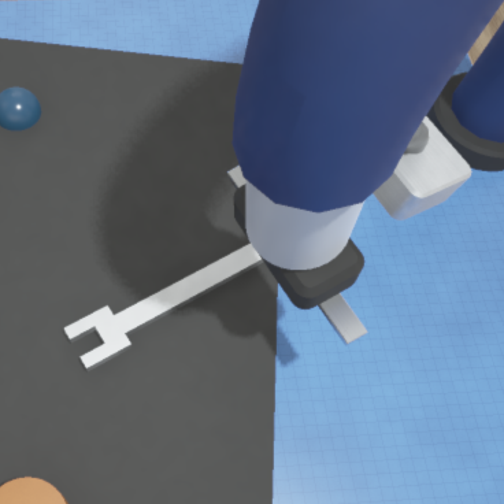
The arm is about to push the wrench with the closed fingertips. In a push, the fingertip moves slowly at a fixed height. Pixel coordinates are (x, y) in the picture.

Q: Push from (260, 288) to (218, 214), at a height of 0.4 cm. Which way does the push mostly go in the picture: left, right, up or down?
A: up

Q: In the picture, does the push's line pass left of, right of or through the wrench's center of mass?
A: Right of it

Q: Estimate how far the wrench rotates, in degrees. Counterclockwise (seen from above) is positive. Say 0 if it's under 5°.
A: 28
